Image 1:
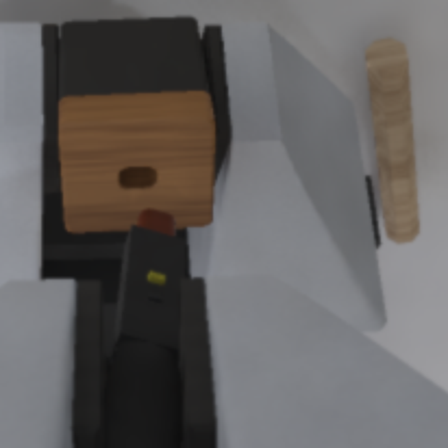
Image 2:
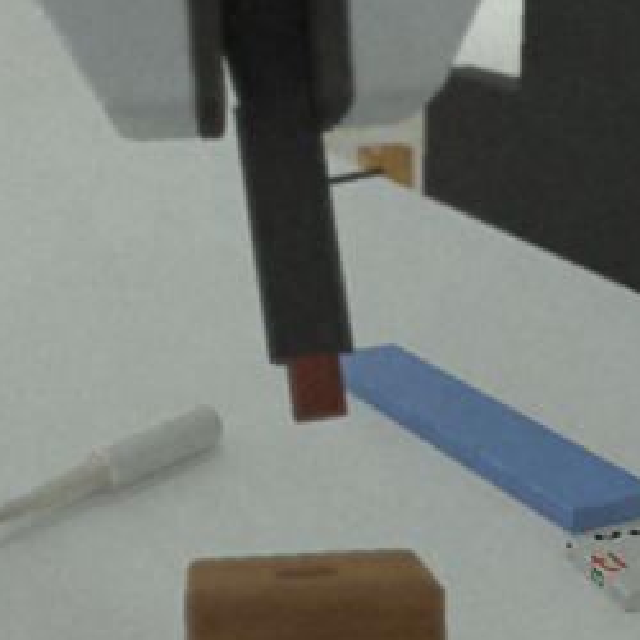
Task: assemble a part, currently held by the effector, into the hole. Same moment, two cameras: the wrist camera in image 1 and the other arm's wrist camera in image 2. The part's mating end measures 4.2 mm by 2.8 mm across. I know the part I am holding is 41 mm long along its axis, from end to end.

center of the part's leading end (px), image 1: [156, 220]
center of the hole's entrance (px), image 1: [138, 178]
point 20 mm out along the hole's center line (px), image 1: [146, 291]
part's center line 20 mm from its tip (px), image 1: [149, 321]
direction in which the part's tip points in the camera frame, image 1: [0.06, -0.41, 0.91]
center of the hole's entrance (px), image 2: [308, 572]
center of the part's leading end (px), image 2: [321, 418]
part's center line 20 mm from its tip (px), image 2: [284, 168]
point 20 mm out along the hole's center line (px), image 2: [298, 311]
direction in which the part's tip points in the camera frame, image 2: [0.14, 0.99, -0.05]
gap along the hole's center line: 11.6 mm
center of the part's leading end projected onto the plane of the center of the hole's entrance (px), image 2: [326, 564]
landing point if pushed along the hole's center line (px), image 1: [151, 159]
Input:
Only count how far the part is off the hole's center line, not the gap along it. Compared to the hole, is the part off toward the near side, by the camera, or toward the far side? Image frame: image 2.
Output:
Toward the far side, 3.0 mm.
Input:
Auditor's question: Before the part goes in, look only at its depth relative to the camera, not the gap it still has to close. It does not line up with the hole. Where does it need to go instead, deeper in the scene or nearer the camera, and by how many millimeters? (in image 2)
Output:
Nearer the camera, 3.0 mm
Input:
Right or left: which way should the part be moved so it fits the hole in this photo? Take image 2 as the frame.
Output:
left
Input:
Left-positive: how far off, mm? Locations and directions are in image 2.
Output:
-1.4 mm
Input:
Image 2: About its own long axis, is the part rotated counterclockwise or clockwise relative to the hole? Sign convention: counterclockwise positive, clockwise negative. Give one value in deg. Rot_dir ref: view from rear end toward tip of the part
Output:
-18
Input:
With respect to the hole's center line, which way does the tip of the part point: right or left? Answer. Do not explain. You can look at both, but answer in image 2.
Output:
right
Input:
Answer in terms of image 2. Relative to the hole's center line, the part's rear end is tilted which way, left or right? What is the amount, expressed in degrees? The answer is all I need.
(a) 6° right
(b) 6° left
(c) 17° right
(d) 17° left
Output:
b
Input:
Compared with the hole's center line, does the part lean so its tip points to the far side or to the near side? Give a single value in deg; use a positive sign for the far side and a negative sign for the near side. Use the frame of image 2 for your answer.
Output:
-10
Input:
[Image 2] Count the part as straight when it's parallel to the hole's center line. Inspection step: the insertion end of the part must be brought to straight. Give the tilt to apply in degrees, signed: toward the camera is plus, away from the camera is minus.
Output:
-10°
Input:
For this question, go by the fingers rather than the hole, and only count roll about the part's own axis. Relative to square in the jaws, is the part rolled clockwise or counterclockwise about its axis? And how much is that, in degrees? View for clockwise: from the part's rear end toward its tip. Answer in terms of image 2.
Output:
18° clockwise
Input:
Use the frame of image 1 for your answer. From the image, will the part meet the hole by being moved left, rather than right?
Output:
Yes
